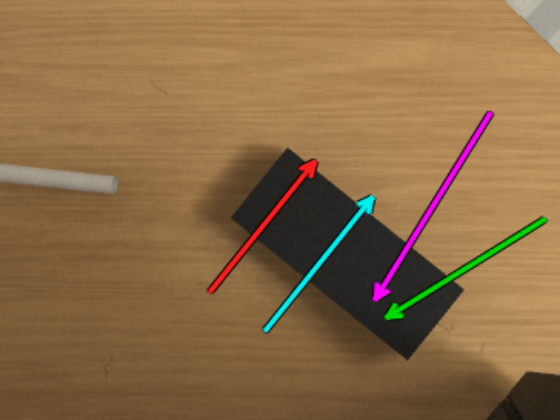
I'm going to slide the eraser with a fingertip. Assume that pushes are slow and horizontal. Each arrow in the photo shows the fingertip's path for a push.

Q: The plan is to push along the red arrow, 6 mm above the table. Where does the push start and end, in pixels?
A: From (210, 290) to (314, 162)

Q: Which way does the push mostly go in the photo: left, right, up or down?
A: up

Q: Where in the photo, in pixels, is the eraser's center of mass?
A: (348, 252)

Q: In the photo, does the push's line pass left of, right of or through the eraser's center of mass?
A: Left of it

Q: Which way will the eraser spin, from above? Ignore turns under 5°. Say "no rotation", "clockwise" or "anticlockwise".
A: clockwise
